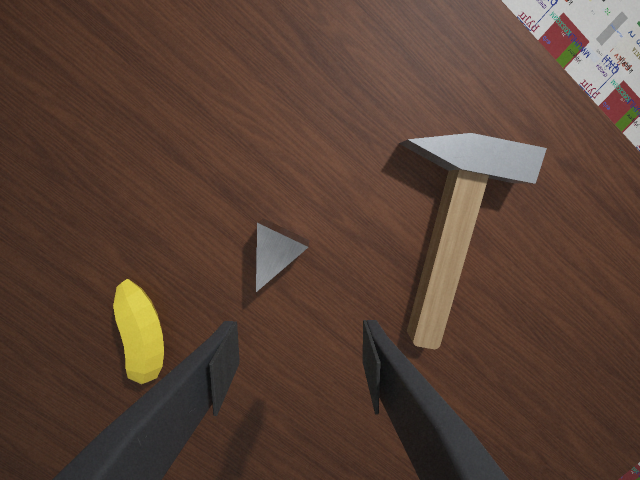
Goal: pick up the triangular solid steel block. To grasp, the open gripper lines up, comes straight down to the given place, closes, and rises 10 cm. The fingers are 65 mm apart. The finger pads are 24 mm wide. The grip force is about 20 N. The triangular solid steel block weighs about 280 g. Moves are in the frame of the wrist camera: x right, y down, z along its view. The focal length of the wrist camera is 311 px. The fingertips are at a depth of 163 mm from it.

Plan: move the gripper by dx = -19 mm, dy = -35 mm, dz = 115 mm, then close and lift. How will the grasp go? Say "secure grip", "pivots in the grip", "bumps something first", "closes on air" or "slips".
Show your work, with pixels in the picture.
Open fingertips: [250, 260] and [323, 260]
Their height above the table: 9 mm
Way in: clear.
The fingers overlap it by 20 mm from their tips.
Width at the pads: 34 mm
Once gripped, the pads press on it about 25° from head-on.
Weight: about 280 g
Center of mass: [276, 250], 10 mm horizontally from the middle of where it's gripped
The pads can hold that.
Answer: secure grip
